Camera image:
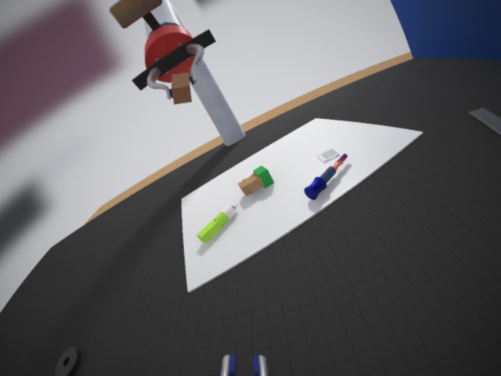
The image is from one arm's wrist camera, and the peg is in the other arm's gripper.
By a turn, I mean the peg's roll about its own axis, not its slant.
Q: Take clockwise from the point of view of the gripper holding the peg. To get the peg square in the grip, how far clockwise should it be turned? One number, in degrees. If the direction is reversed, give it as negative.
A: 26.1

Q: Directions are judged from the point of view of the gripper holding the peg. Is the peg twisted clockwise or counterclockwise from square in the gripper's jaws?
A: Counterclockwise

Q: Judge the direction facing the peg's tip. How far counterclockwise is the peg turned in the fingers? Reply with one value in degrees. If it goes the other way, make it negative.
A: -26.1
